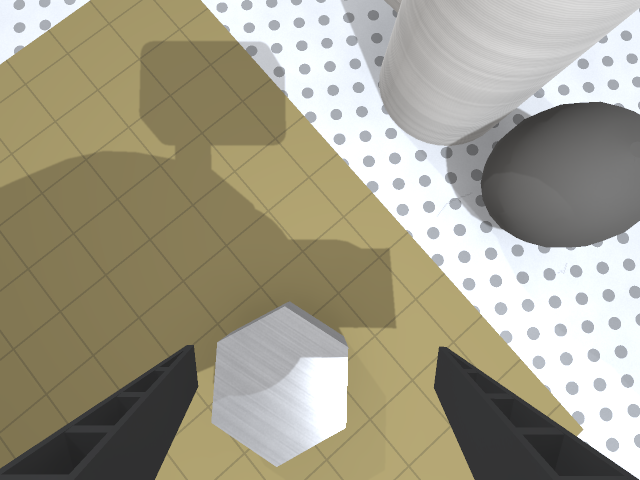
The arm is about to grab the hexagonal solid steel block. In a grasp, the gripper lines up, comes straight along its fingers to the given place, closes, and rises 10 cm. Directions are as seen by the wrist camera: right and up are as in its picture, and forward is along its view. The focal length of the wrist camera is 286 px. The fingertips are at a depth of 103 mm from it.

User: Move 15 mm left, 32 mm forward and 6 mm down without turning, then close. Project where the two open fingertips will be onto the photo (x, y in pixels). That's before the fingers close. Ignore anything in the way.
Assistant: (193, 348) and (376, 349)

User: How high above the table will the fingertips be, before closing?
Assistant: 13 mm

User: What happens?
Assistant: It's held firmly, and lifts cleanly.

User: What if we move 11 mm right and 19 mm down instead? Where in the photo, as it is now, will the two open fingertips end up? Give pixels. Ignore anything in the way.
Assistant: (228, 420) and (467, 421)

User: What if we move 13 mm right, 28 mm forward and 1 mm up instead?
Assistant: (251, 335) and (439, 337)
